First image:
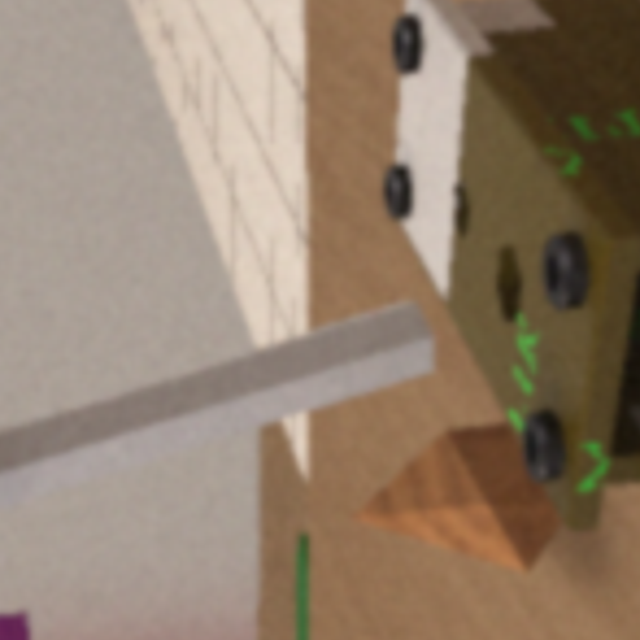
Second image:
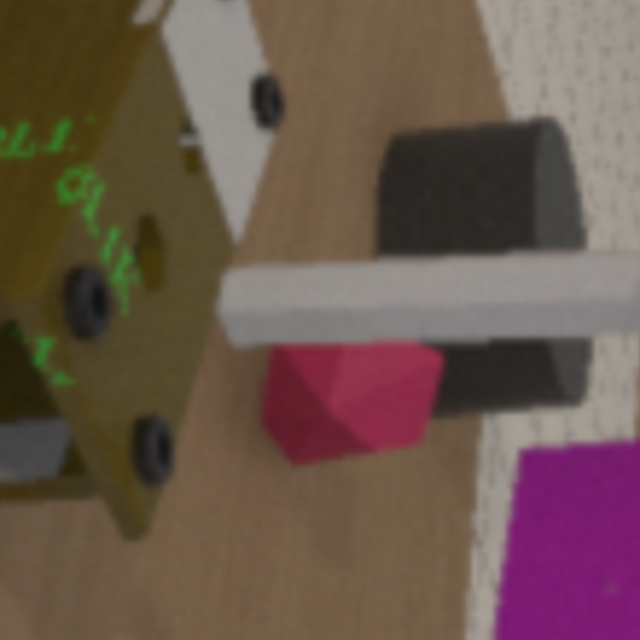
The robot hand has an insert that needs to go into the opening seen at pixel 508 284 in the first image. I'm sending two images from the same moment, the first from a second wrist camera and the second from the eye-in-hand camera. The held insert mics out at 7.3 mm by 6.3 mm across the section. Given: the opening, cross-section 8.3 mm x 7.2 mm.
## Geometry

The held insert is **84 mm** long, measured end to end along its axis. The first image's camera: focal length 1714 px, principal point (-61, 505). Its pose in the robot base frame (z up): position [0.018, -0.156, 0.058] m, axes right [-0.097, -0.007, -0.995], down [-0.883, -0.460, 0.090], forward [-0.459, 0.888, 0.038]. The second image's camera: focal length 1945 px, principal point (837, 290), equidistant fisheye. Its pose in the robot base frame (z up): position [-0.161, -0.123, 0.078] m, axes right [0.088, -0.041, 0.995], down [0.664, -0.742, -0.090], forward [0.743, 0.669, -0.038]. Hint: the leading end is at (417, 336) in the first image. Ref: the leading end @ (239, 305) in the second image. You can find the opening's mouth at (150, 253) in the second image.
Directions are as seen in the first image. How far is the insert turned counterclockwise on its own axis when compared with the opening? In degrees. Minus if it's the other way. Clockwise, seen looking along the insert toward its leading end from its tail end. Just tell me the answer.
-3
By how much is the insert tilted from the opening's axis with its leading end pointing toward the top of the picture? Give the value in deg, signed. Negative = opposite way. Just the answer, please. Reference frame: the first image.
12
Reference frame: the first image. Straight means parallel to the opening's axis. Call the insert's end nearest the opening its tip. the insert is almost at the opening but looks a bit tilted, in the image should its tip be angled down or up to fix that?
its tip should be angled down.
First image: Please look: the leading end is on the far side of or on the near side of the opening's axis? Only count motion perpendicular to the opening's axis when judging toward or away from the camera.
Near side
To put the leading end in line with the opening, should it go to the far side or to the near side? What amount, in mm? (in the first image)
7.4 mm to the far side
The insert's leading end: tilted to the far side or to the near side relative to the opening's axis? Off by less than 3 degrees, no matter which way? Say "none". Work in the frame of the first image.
Far side
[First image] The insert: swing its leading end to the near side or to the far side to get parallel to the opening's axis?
Near side
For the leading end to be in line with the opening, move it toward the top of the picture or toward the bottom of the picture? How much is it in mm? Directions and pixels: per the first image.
3.9 mm up
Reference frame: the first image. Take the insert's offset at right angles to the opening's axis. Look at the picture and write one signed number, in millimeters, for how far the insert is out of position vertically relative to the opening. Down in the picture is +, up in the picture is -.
+3.9 mm
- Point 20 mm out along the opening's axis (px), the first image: (294, 304)
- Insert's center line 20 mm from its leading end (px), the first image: (207, 402)
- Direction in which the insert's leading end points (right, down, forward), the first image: [0.95, -0.30, 0.07]
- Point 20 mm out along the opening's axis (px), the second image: (356, 232)
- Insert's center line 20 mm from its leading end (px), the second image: (441, 298)
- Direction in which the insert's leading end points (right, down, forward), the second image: [-0.96, 0.03, 0.27]
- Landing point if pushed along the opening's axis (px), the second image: (129, 316)
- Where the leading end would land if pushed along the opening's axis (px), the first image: (536, 325)
